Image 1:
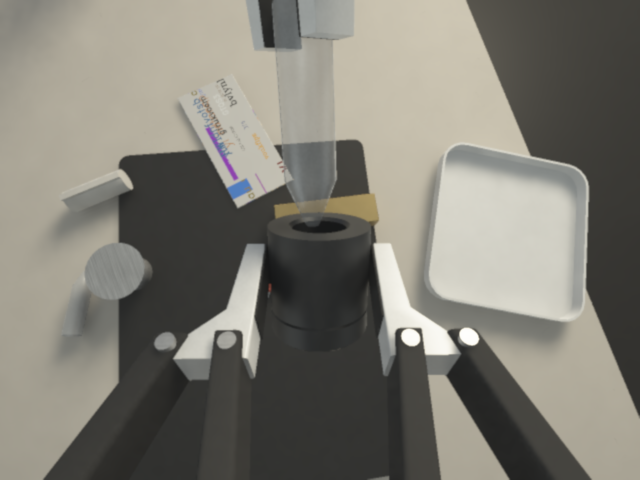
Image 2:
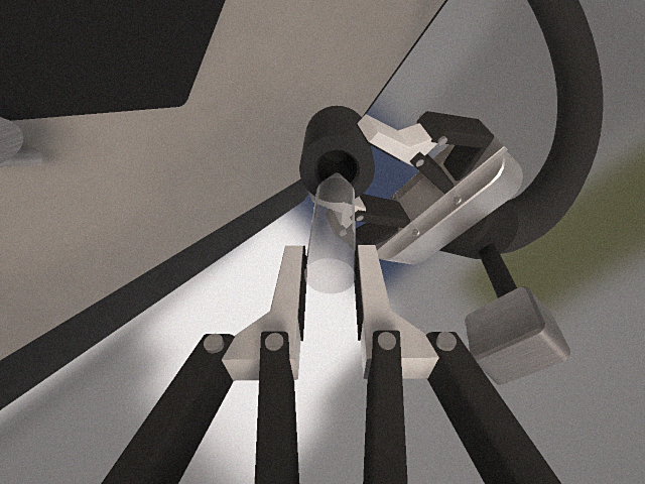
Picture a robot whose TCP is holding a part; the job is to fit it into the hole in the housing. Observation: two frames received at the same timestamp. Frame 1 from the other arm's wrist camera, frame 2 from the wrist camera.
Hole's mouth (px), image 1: (319,224)
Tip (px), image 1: (312,225)
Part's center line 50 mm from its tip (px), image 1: (304,57)
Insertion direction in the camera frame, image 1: [-0.01, 0.95, 0.31]
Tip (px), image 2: (336,176)
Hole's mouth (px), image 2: (337,171)
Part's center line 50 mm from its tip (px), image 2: (331,249)
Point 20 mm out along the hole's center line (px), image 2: (337,194)
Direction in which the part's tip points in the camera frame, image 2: [0.04, -0.65, 0.76]
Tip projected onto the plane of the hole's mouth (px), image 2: (336,176)
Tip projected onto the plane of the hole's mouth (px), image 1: (312,225)

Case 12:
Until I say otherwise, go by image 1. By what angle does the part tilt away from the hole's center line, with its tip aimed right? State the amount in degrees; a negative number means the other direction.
+2

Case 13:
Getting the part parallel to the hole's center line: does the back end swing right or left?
Right

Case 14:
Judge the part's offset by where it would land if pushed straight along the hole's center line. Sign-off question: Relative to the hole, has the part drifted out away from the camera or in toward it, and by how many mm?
In toward the camera, 2 mm

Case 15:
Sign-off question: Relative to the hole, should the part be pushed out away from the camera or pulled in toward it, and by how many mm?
Out away from the camera, 2 mm

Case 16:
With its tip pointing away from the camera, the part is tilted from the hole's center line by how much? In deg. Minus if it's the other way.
-1

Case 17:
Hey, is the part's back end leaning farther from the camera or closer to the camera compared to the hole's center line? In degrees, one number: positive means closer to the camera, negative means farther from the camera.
-1
